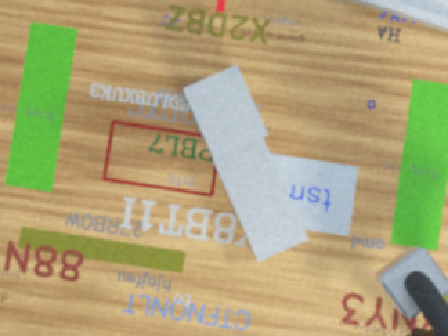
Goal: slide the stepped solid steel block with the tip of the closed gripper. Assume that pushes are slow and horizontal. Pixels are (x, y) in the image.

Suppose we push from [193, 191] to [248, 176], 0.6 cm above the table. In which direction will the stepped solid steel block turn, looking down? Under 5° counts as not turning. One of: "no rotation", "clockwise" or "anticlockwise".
anticlockwise
